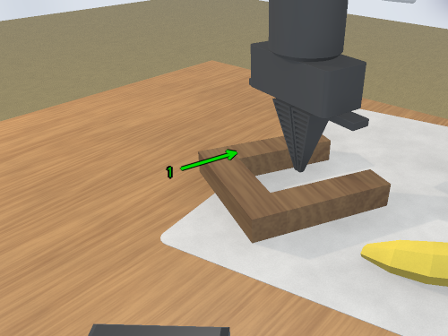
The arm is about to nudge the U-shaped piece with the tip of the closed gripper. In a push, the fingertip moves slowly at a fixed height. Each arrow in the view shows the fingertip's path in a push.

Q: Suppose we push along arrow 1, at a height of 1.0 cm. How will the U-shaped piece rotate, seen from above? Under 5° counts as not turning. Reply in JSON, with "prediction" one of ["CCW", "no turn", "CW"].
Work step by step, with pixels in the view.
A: The push goes from (182, 168) to (235, 152).
In the view, it goes mostly right.
The center of mass is at (279, 179).
The push's line passes above the center of mass.
Pushing right, above the center of mass, turns it clockwise.
Answer: {"prediction": "CW"}
